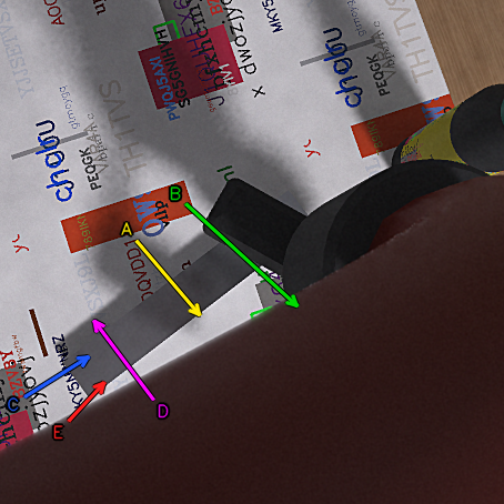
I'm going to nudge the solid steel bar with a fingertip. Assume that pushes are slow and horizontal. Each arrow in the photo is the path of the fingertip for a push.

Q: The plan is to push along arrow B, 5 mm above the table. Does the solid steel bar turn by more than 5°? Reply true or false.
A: true
